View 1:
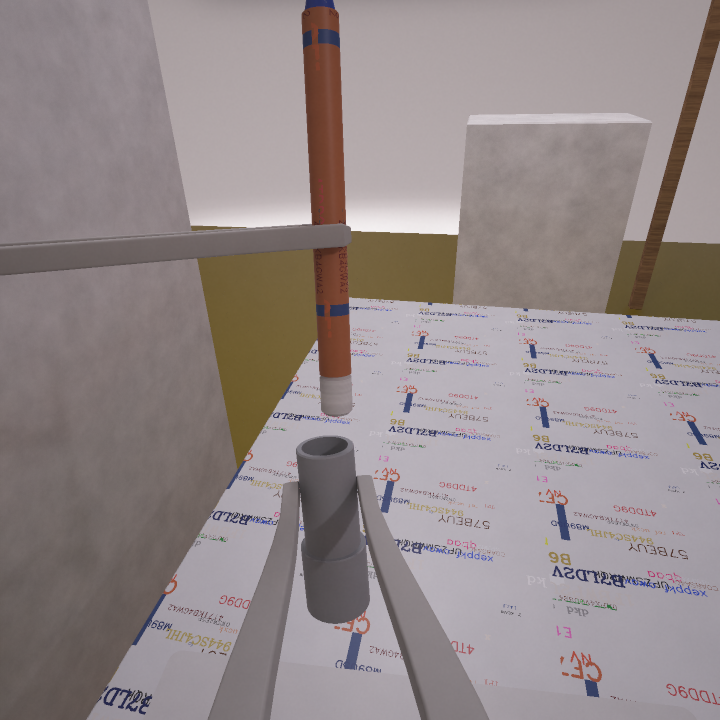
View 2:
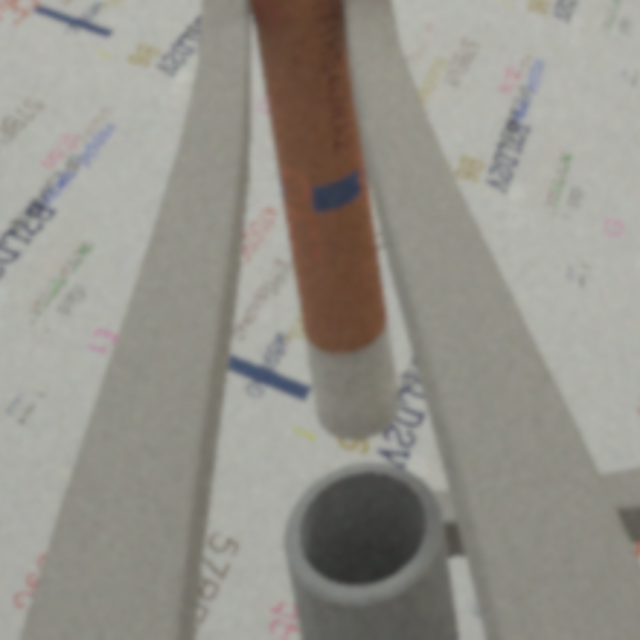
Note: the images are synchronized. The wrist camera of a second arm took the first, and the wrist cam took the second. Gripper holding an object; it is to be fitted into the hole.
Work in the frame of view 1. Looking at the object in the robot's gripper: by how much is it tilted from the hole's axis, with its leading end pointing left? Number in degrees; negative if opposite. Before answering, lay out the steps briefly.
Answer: Leading end at (337, 412)
50 mm back along its center line: (329, 230)
If it were straight, that would be at (322, 231)
The difference has a component of 6.9 px right
At about 3.84 px/mm, that's 6.9 / 3.84 = 1.8 mm
Its rear end leans asin(1.8 / 50) = 2° that way, so its leading end points left
So: 2
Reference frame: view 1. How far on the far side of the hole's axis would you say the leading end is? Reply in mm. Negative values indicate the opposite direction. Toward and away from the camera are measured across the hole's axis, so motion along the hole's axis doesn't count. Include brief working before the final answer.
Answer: View 1: leading end at (337, 412), hole at (324, 445)
View 2: leading end at (359, 414), hole at (362, 526)
Let g be the gap along the axis, d the offset away from view 1's camera, and s the offset to the right in view 1
s ≈ 4.3 mm
In view 1 it looks 8.9 mm out along the axis: 0.92 g + 0.39 d - 0.01 s = 8.9
In view 2 it looks 1.6 mm across the axis (right is positive): -0.99 d + 0.15 s = 1.6
Solving: g = 10.1 mm, d = -1.0 mm
So: -1.0
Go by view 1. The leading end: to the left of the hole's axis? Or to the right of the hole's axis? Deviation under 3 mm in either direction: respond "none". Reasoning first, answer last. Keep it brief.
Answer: Leading end at (337, 412), hole at (324, 445)
Gap along the axis ≈ 10.1 mm
Pushed straight in, it lands at (339, 445)
Its miss has a component of 15.0 px right
Scale that way ≈ 3.46 px/mm
Offset = 15.0 / 3.46 = 4.3 mm
So: Right
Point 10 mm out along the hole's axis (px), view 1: (321, 413)
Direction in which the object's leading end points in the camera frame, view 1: [0.03, 0.97, 0.23]
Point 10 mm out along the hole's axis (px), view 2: (350, 450)
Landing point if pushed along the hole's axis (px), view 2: (371, 490)
